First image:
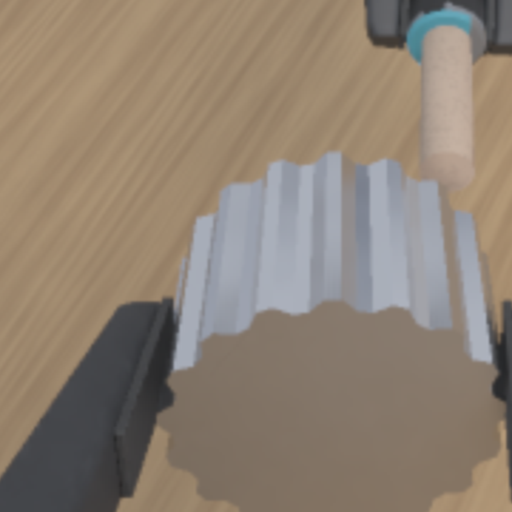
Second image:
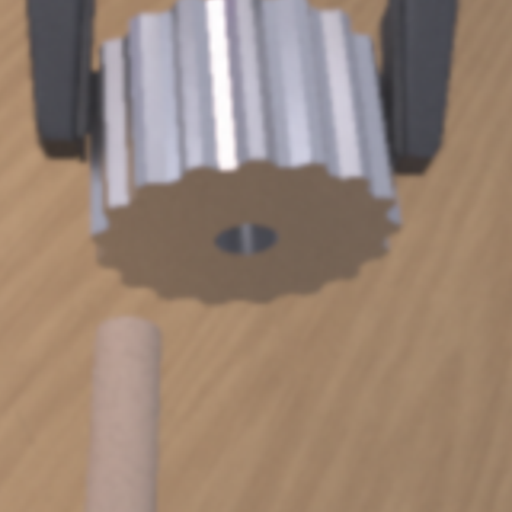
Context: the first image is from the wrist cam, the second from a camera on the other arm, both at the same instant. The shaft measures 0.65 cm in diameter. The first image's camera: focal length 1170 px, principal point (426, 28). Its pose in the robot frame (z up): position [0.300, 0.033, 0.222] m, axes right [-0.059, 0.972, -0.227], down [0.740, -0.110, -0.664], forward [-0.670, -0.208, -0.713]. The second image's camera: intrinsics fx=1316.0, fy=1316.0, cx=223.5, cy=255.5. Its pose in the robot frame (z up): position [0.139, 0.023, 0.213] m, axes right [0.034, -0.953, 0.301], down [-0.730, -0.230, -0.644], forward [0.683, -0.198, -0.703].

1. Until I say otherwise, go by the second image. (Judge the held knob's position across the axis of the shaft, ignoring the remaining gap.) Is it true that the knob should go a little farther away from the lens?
No

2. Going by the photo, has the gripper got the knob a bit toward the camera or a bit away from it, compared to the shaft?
A bit away from the camera, 2.8 mm.

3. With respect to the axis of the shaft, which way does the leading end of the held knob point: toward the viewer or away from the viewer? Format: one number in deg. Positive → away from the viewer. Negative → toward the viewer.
5.3

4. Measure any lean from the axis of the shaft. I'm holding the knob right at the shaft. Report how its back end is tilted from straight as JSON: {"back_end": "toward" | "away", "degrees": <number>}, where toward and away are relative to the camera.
{"back_end": "toward", "degrees": 5.3}

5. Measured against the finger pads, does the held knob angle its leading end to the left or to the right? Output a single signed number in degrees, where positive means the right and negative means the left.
4.1

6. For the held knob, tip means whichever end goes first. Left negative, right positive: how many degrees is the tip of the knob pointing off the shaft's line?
3.8°

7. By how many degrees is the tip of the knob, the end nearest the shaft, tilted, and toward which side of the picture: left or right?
3.8° to the right

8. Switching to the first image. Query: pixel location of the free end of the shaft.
(447, 172)

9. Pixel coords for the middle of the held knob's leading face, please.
(336, 271)

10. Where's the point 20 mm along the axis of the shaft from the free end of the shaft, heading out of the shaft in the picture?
(447, 311)

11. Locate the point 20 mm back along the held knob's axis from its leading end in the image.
(334, 424)

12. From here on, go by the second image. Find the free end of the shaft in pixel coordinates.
(128, 333)

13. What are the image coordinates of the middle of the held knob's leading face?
(246, 239)

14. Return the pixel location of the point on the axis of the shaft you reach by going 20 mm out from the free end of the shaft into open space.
(136, 169)

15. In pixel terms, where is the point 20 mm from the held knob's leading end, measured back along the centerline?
(233, 83)

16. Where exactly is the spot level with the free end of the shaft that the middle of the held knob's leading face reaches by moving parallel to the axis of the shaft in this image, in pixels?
(247, 348)

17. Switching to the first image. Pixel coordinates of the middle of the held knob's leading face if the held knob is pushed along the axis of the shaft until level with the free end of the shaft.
(344, 185)

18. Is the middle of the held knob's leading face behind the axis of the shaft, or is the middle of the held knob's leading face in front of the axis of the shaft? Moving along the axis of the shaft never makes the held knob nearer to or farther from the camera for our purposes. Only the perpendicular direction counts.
behind

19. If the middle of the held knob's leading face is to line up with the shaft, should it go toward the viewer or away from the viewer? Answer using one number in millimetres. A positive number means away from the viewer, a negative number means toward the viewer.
-2.7

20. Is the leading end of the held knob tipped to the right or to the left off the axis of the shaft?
left

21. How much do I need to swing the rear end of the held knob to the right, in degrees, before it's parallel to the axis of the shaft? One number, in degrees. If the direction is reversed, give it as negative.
-3.8
